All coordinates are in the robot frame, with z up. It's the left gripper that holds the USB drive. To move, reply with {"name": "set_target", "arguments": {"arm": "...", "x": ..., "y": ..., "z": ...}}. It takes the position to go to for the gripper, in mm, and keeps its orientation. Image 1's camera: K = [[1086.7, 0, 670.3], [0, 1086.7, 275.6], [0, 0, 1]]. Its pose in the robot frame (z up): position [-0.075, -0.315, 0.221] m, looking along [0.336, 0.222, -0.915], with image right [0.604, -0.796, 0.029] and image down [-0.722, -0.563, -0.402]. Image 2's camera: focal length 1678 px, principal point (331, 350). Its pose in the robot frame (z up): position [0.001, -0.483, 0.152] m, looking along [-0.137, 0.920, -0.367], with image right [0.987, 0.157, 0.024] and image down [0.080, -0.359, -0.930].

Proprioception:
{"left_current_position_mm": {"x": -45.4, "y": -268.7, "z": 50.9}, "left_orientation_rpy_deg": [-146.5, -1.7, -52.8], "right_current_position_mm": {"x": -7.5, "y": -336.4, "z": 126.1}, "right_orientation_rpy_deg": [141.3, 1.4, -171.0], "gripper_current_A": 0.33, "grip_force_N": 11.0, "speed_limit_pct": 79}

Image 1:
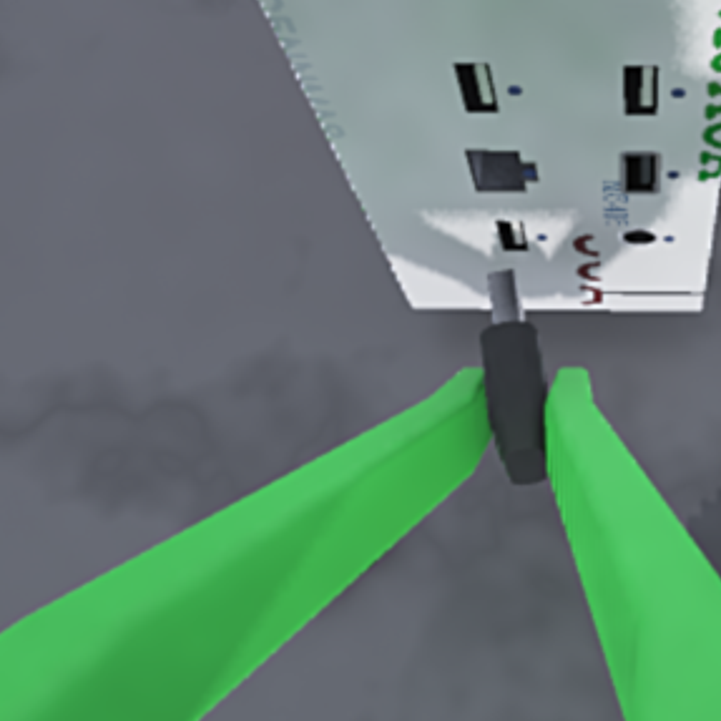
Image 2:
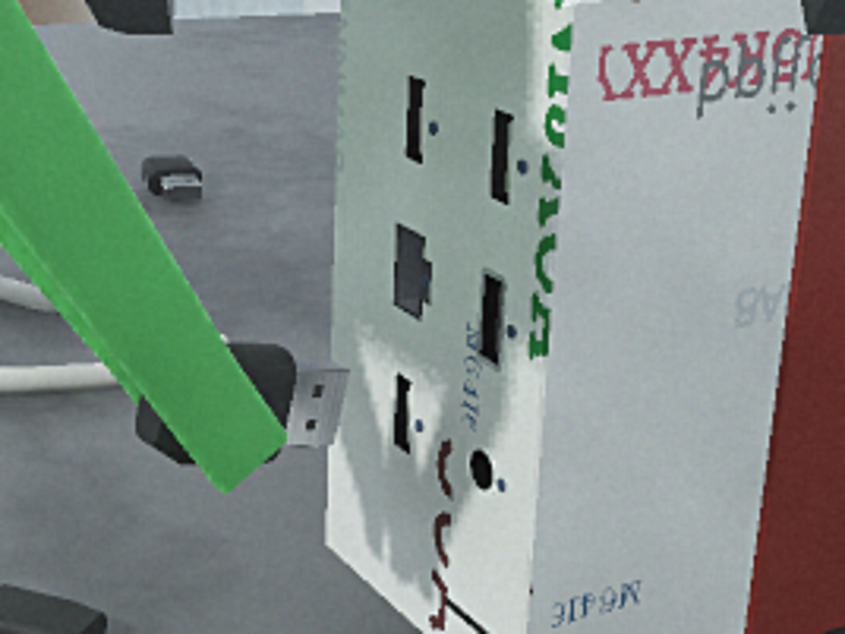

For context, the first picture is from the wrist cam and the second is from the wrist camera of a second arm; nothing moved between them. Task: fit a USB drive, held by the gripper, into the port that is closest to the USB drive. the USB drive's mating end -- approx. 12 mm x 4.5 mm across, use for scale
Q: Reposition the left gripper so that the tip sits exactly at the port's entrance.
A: {"name": "set_target", "arguments": {"arm": "left", "x": -35.6, "y": -261.2, "z": 46.9}}

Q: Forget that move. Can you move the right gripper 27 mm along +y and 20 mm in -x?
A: {"name": "set_target", "arguments": {"arm": "right", "x": -27.5, "y": -309.4, "z": 126.1}}
